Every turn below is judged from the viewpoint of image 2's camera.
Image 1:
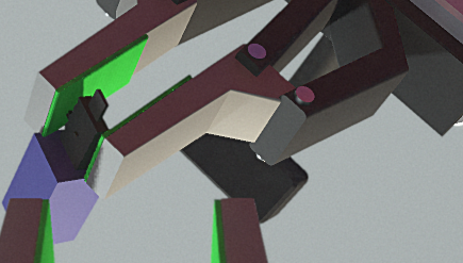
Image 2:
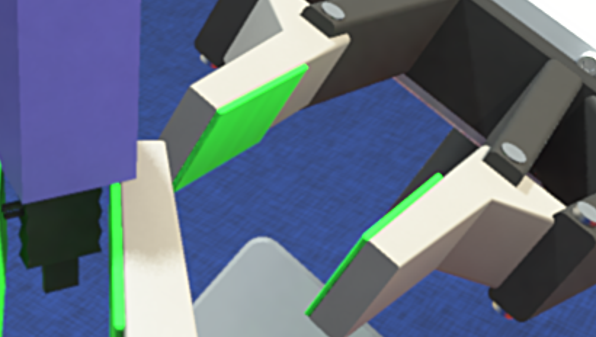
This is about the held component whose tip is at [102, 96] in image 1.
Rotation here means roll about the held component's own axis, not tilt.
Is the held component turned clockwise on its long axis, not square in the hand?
No
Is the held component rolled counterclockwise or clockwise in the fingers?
Counterclockwise
